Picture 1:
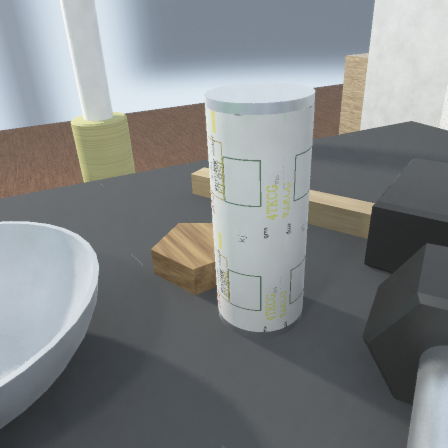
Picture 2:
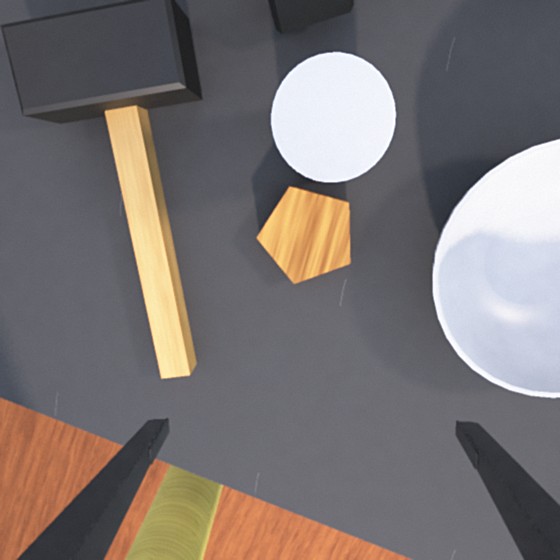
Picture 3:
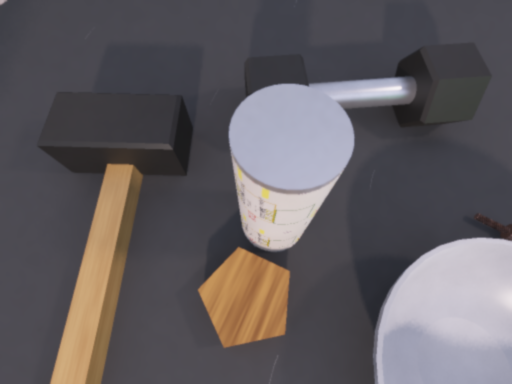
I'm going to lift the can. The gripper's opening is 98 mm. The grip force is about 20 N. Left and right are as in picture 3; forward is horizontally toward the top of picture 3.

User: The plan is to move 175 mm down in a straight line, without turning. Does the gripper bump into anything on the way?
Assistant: No
